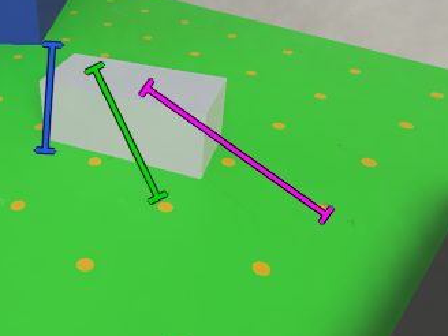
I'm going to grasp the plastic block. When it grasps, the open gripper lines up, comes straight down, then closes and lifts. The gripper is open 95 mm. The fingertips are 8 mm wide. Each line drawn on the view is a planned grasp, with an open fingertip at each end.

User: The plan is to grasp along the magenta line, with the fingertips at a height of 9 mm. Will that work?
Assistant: No.
